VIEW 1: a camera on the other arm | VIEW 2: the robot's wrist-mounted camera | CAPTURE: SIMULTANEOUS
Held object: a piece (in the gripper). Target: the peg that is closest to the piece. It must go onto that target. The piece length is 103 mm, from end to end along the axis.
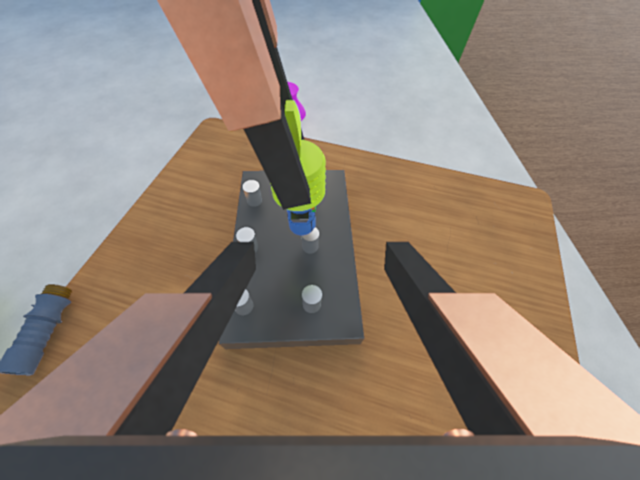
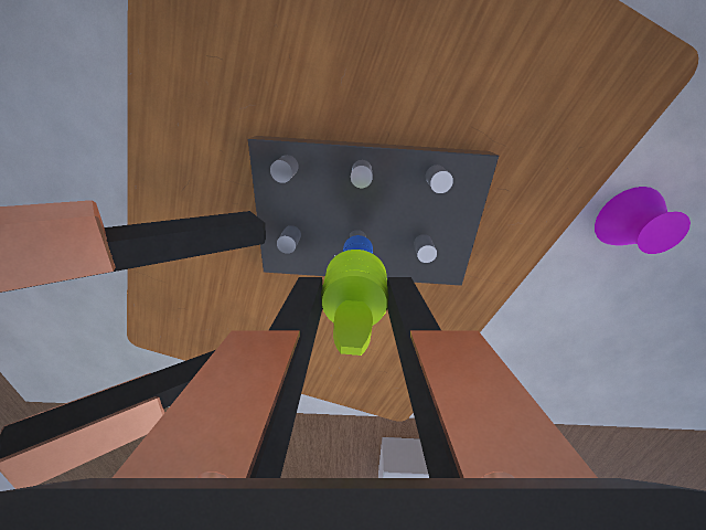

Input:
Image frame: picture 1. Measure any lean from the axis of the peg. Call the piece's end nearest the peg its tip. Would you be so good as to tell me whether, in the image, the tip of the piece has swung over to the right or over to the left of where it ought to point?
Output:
It has swung 2° over to the right.

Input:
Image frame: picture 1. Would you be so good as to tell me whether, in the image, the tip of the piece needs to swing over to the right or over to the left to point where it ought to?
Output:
It needs to swing 2° over to the left.

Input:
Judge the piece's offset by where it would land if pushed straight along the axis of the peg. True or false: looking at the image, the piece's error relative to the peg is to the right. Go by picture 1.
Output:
False

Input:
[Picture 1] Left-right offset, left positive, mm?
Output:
6.2 mm
